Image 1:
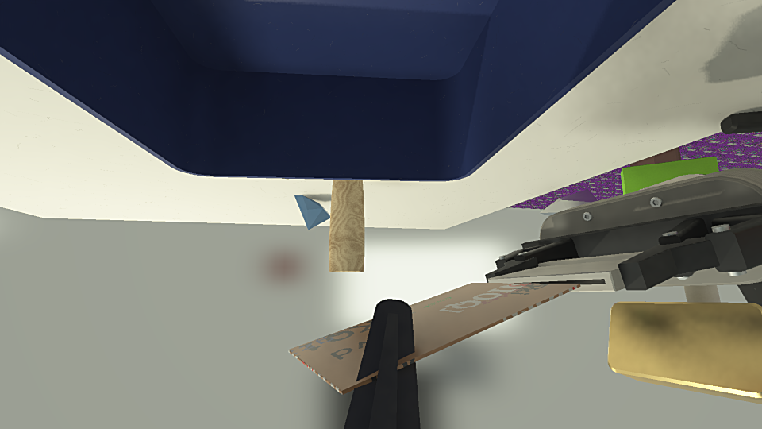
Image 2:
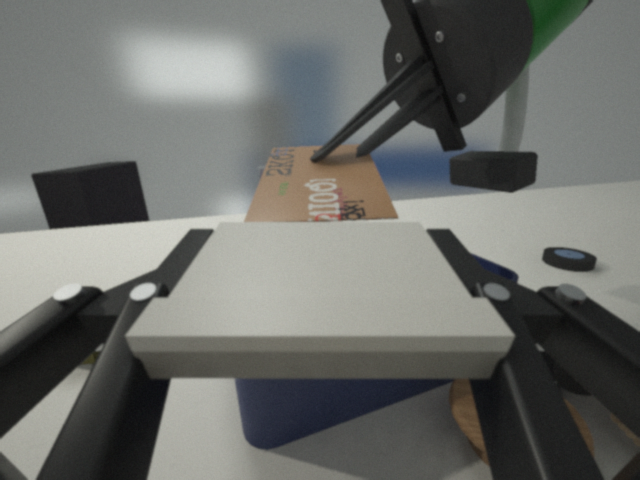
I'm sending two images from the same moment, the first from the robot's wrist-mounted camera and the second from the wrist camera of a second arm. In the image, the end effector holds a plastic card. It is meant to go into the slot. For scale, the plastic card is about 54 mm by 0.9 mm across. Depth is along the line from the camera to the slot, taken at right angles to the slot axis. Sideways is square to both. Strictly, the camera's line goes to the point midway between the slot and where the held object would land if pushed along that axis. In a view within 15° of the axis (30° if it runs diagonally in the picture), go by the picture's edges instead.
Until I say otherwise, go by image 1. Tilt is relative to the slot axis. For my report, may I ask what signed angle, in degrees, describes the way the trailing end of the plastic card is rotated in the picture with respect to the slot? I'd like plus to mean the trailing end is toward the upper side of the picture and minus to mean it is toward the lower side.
-5°
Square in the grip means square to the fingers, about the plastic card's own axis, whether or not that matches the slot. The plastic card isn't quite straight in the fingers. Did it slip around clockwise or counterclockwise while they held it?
It slipped around counterclockwise, 30 degrees.
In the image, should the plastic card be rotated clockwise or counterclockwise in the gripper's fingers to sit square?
clockwise
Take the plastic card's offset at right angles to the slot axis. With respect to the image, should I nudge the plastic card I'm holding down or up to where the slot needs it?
down
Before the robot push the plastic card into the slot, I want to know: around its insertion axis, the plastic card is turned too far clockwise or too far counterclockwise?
Too far clockwise
